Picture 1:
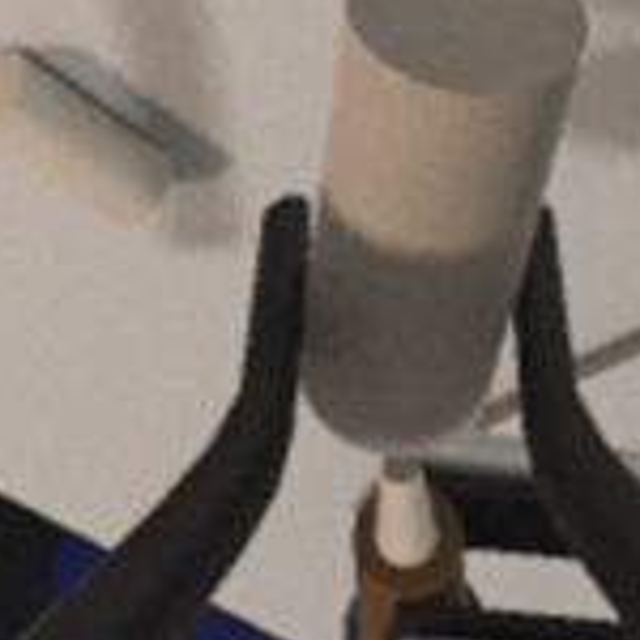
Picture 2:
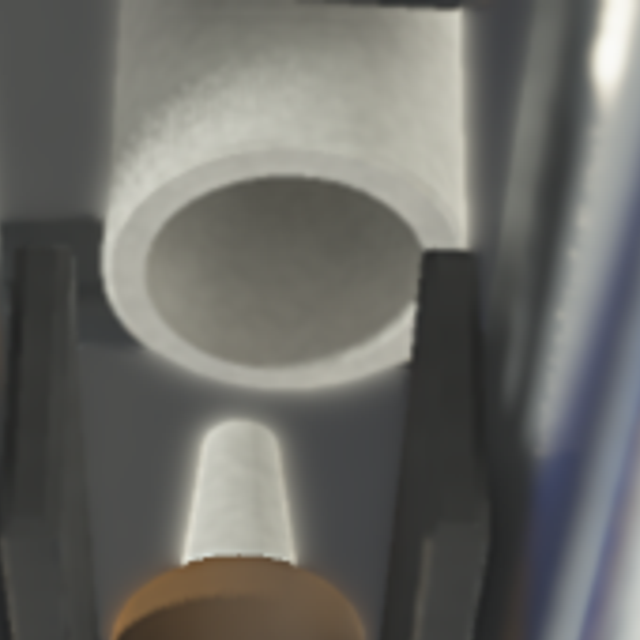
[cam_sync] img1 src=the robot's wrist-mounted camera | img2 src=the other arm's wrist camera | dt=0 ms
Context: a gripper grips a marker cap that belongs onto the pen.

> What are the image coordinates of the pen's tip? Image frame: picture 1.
[400, 466]
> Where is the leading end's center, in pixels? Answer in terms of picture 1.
[394, 369]
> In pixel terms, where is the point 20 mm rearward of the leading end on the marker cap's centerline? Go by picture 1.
[430, 187]
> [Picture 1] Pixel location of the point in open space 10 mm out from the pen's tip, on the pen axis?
[394, 391]
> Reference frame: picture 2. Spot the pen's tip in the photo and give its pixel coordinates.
[240, 448]
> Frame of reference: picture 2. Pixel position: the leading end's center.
[285, 277]
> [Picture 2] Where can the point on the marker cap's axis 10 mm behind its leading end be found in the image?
[288, 93]
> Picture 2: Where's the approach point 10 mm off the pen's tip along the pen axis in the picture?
[242, 278]
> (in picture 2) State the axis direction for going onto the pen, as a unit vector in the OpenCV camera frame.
[-0.02, 0.79, -0.61]
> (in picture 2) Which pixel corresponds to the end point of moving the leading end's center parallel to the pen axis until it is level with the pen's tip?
[286, 449]
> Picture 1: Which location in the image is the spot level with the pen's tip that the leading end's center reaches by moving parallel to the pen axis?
[400, 445]
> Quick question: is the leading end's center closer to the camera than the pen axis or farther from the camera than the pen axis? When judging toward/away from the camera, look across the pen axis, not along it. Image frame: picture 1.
Farther
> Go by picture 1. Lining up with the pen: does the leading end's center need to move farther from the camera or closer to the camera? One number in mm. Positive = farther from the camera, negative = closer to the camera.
-1.7
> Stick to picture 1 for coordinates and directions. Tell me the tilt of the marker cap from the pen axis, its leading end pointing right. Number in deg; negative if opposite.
-9.8
